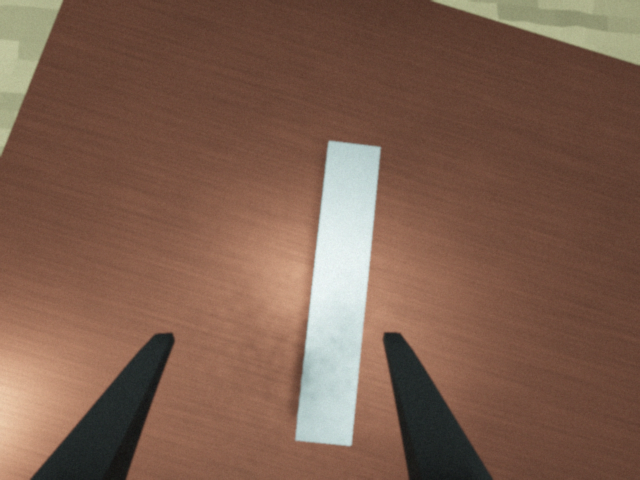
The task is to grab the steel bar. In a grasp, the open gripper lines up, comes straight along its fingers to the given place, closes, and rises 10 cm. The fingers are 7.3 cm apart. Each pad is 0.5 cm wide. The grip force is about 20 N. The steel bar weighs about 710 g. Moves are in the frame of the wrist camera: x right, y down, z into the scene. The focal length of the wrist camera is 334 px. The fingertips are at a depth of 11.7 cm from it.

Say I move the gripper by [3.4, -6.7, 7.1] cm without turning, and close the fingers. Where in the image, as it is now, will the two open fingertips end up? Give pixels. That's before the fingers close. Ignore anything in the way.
[289, 180] and [418, 182]

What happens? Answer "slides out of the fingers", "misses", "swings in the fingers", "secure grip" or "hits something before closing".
swings in the fingers
